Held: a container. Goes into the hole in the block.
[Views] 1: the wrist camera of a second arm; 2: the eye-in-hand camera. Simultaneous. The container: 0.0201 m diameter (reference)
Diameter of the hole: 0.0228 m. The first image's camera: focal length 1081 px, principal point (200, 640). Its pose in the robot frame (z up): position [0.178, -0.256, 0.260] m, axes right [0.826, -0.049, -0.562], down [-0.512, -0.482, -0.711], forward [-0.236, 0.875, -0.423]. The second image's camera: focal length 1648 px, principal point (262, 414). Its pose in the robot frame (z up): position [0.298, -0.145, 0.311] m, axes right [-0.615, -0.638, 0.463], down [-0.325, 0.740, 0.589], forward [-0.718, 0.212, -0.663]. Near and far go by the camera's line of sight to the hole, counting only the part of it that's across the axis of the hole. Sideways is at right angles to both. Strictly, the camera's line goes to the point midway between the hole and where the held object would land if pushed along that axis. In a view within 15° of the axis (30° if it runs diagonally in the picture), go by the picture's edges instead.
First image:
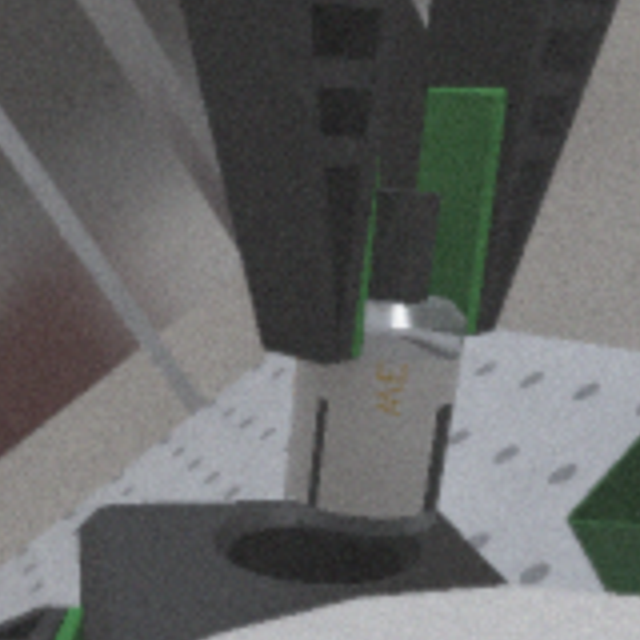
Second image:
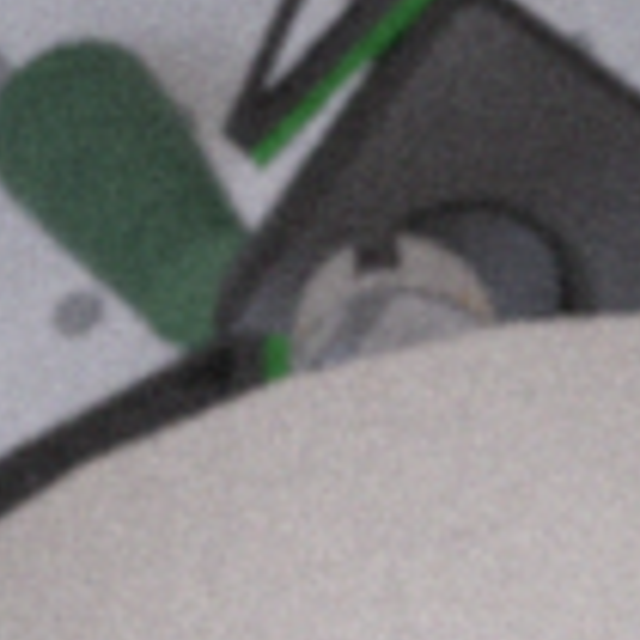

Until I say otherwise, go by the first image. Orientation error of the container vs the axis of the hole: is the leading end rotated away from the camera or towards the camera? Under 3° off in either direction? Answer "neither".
neither
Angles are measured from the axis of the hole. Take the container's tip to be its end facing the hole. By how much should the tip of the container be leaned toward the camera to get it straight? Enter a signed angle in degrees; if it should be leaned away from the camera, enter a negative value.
-2°
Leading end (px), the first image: (356, 524)
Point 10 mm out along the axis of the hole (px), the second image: (480, 350)
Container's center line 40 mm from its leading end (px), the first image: (397, 200)
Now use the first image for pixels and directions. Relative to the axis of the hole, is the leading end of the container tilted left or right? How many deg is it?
Left, 2°
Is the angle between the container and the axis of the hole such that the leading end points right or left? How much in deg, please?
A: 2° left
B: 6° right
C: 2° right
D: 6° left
A
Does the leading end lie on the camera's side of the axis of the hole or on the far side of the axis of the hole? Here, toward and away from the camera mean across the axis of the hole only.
Far side
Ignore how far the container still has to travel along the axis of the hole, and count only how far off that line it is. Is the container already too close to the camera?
No
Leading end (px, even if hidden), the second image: (392, 324)
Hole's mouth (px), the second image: (468, 324)
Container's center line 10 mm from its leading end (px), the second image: (394, 351)
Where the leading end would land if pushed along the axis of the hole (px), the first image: (356, 528)
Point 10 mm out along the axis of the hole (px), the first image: (321, 467)
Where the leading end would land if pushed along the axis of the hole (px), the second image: (392, 323)
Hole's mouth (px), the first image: (315, 542)
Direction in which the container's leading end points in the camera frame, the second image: [0.05, -0.32, 0.95]
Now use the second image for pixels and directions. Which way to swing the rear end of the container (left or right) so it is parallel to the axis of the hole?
Right
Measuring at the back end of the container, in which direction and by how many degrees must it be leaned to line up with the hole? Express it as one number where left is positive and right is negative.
-3°
